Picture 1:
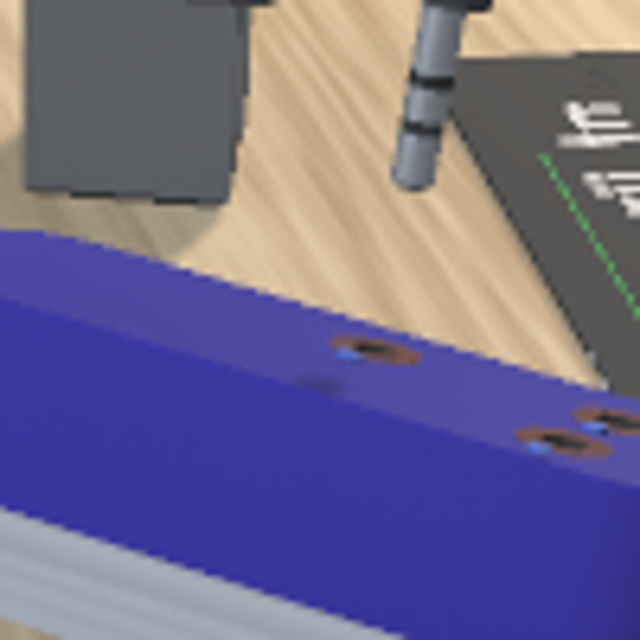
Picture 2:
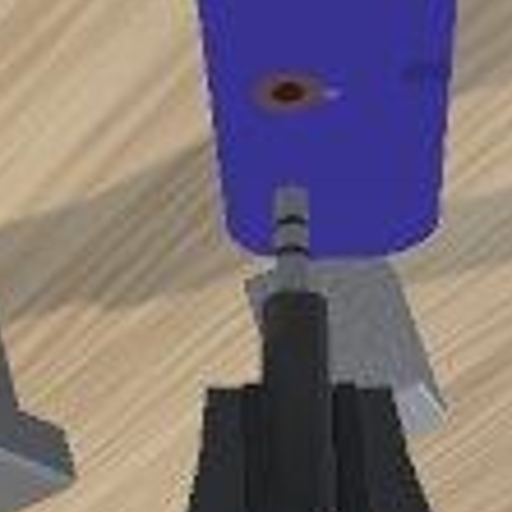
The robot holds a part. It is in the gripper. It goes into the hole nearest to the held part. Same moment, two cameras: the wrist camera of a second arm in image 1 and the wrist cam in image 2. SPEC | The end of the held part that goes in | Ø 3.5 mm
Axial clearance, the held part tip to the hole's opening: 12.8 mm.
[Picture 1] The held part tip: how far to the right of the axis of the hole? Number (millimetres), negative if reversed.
0
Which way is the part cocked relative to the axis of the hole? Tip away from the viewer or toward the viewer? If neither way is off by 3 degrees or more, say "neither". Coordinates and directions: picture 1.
neither
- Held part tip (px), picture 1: (410, 187)
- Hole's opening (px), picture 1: (375, 350)
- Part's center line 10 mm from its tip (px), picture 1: (435, 55)
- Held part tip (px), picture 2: (290, 190)
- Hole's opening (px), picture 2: (288, 92)
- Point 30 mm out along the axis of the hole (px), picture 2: (293, 335)
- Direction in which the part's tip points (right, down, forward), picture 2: [0.00, -0.92, 0.40]
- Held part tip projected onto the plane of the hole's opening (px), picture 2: (288, 90)
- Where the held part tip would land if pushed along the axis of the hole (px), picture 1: (380, 351)
